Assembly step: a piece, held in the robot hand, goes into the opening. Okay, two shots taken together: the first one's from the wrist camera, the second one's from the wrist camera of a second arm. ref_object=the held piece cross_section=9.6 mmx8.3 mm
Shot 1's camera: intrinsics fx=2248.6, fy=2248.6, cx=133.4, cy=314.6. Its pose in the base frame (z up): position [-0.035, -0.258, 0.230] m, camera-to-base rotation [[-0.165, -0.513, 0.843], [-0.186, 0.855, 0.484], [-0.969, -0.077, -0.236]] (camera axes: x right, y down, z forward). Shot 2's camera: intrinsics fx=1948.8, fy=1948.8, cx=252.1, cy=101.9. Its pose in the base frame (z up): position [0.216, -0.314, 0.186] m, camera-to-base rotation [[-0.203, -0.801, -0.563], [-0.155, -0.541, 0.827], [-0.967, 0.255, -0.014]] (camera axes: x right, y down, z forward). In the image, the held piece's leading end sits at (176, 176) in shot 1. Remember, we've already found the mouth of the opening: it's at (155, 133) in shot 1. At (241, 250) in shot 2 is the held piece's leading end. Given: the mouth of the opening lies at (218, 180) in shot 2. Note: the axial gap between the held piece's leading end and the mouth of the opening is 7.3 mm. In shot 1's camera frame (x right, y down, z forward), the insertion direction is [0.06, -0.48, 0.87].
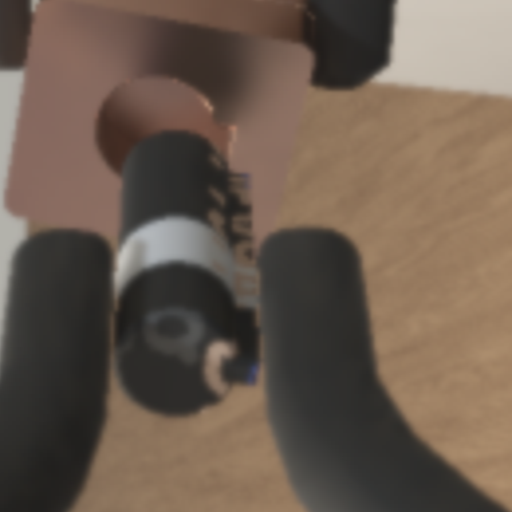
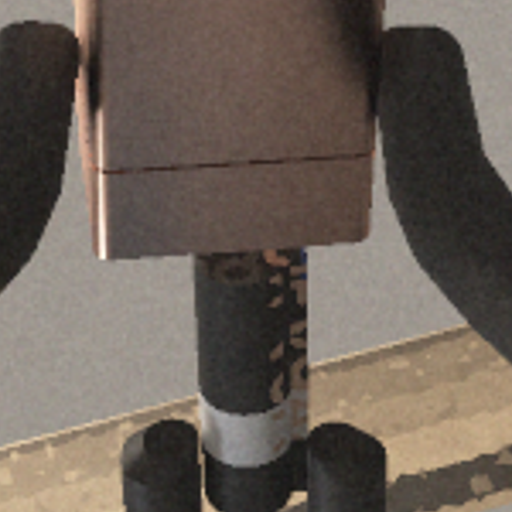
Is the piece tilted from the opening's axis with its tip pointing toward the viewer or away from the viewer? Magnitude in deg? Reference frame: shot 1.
1 degree toward

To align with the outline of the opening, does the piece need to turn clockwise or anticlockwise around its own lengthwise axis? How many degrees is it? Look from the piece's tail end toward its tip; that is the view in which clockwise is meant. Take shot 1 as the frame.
4 degrees clockwise

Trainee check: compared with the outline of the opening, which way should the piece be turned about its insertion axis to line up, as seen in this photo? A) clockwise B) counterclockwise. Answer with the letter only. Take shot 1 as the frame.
A

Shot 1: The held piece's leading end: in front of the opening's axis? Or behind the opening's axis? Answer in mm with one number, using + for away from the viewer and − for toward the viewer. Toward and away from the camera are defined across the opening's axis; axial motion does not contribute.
0.1

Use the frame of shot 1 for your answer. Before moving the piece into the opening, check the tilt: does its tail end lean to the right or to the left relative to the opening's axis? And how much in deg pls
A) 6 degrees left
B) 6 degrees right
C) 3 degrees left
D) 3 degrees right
D
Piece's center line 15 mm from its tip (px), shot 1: (175, 271)
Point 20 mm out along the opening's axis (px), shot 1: (140, 248)
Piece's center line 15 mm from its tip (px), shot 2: (245, 383)
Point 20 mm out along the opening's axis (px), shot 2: (215, 366)
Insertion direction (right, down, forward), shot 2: [0.02, -0.84, -0.54]
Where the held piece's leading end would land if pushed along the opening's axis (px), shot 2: (243, 179)
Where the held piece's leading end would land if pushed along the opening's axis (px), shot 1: (180, 136)

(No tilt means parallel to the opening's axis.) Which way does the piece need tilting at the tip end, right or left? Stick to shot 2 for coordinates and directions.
Right
